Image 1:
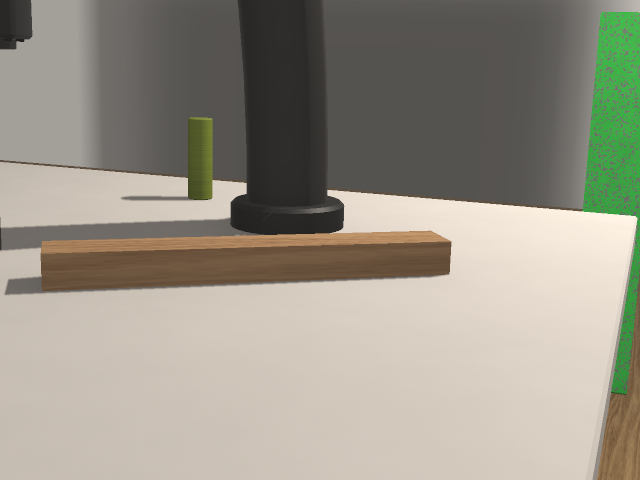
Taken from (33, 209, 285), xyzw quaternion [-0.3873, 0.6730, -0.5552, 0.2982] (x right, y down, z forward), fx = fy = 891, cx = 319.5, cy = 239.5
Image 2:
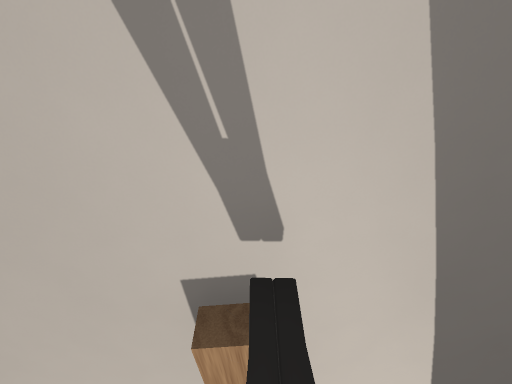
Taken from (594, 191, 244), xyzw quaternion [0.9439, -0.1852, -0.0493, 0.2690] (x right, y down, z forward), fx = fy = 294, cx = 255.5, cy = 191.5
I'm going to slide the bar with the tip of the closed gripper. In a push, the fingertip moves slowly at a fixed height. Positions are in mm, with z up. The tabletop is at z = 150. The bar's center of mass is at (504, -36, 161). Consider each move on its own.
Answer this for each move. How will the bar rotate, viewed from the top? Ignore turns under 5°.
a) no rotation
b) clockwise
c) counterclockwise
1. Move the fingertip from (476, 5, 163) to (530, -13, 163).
b
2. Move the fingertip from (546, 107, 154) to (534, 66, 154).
a
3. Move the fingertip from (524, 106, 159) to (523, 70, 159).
a
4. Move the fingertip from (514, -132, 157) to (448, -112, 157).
b
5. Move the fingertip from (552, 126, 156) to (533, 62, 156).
a
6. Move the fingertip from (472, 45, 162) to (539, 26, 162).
b
